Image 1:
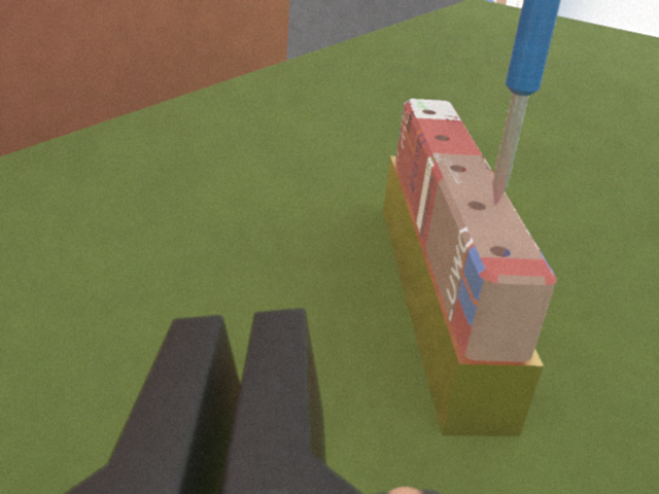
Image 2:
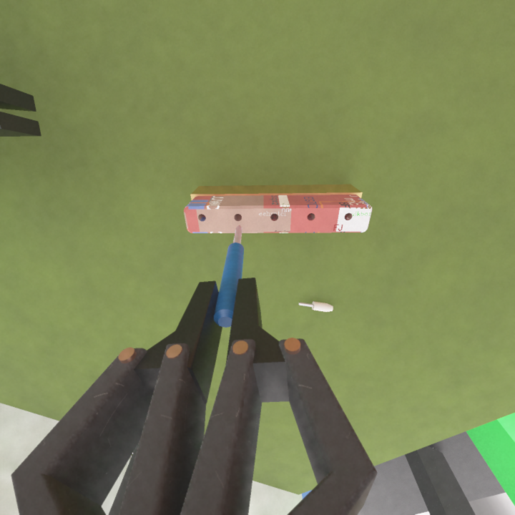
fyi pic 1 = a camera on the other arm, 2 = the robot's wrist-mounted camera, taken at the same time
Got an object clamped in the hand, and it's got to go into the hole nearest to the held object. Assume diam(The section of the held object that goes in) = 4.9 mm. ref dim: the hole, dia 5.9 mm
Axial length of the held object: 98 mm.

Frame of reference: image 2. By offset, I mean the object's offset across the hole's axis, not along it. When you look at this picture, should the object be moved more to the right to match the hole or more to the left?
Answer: left
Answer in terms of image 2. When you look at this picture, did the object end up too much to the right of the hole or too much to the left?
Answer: right
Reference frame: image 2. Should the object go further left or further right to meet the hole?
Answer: left
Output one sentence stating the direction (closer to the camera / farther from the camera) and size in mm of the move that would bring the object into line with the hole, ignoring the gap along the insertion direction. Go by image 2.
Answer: Move it 5.7 mm closer to the camera.
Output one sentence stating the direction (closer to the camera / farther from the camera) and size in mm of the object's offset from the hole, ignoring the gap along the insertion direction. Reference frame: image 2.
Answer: The object is 5.7 mm farther from the camera.
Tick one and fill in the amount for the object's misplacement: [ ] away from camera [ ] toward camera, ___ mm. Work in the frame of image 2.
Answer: Away from camera, 5.7 mm
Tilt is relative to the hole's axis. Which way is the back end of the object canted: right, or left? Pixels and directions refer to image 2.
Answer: It's canted right.
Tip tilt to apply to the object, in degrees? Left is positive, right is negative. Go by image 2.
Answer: -2°
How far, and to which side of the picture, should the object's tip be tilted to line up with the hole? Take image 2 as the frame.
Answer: 2° to the right
